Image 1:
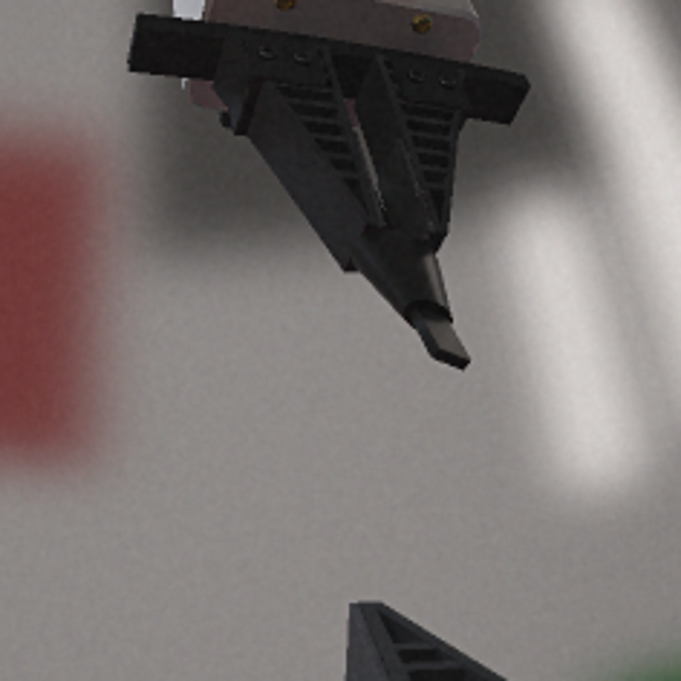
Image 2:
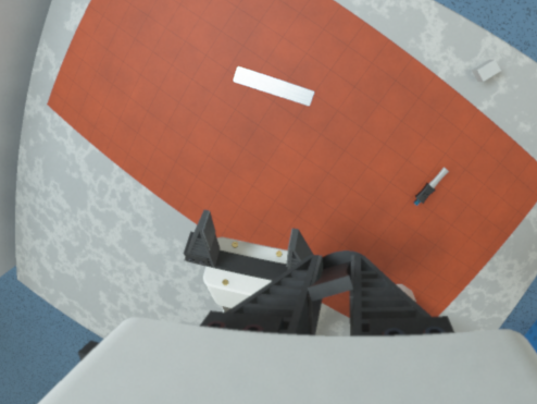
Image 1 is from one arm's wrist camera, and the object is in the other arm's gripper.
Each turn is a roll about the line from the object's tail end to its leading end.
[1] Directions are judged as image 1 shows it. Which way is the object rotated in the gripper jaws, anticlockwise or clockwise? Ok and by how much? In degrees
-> 17.8° clockwise

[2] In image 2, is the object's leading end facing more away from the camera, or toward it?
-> away
